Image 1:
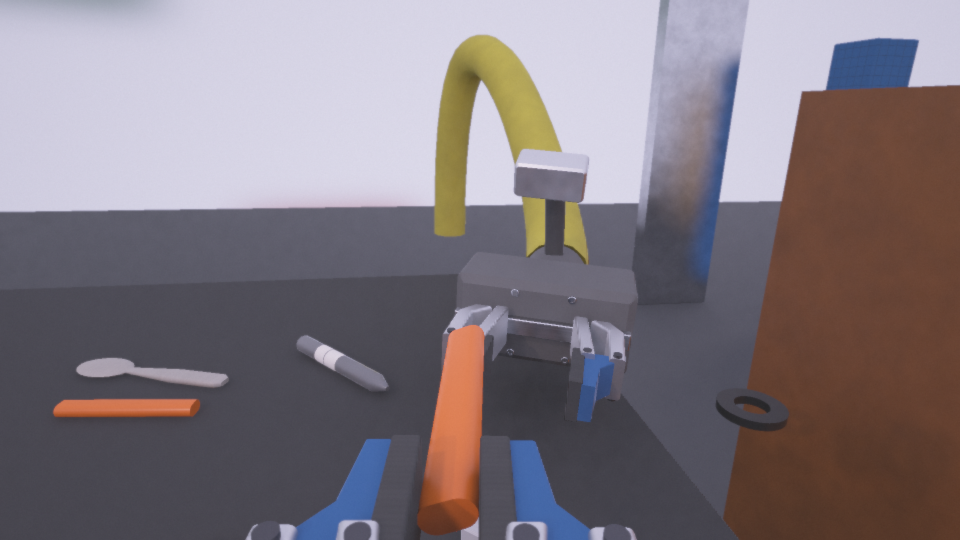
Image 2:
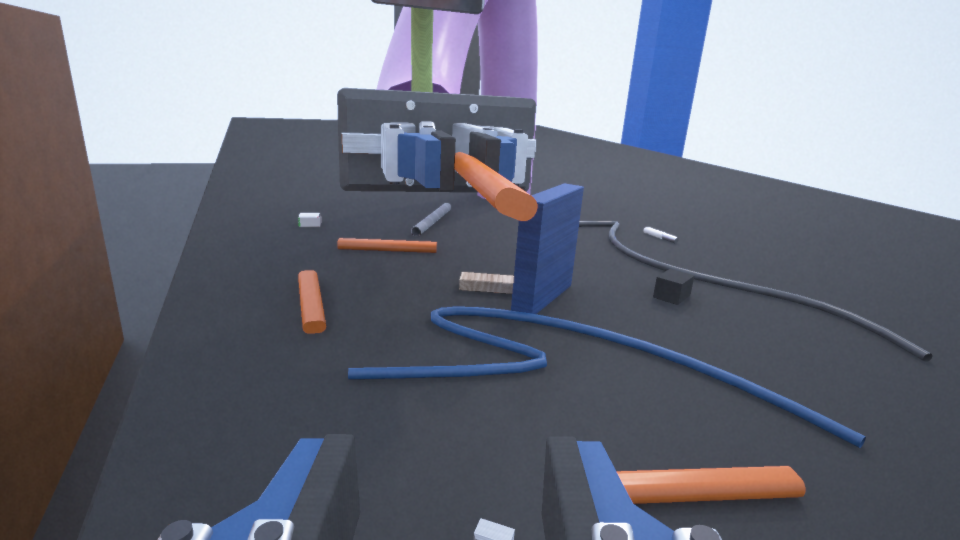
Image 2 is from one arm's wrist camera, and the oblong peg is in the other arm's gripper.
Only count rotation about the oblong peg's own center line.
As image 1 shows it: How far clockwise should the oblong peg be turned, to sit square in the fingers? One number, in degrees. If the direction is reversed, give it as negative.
20
